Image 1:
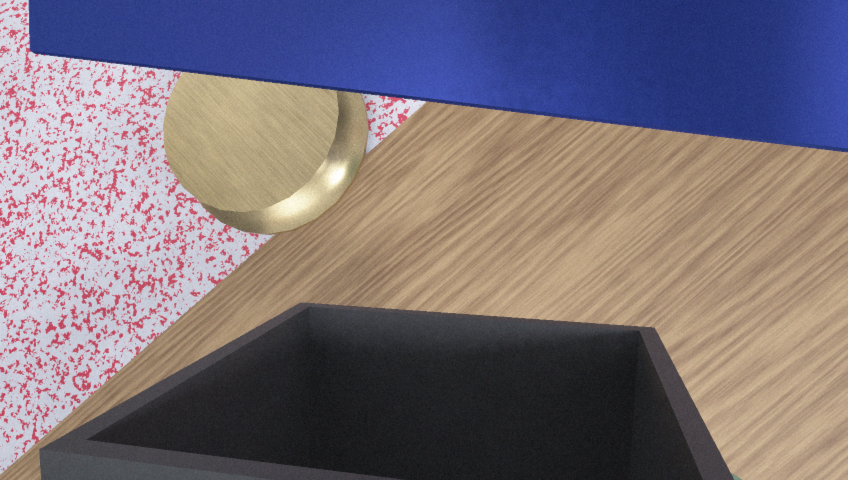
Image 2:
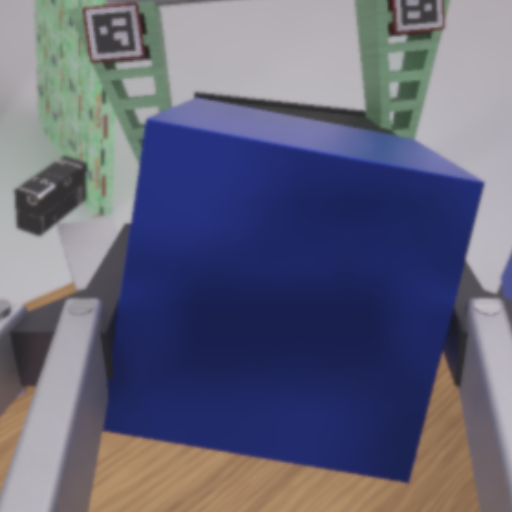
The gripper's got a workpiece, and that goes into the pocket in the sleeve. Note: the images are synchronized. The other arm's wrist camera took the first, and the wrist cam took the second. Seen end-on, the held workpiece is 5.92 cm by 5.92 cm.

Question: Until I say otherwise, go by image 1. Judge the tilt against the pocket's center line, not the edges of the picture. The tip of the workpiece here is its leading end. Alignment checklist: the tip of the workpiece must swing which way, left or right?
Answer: right
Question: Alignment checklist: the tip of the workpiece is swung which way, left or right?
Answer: left
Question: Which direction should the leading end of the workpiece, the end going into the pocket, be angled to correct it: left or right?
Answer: right
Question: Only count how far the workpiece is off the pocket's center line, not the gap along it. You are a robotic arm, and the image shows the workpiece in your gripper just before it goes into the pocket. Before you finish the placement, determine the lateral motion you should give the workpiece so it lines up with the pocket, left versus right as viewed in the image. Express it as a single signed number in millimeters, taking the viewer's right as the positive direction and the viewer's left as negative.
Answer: -3.6 mm
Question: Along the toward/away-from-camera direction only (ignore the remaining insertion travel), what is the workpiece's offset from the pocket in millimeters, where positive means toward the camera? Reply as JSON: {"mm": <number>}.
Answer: {"mm": 11.8}
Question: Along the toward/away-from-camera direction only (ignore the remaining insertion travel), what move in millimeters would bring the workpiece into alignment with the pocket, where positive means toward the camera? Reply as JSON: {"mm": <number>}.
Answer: {"mm": -11.8}
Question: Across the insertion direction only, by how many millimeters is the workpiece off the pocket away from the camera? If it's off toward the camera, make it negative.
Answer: -11.8 mm
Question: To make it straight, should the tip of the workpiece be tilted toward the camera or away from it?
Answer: The tip should be tilted 5° toward the camera.
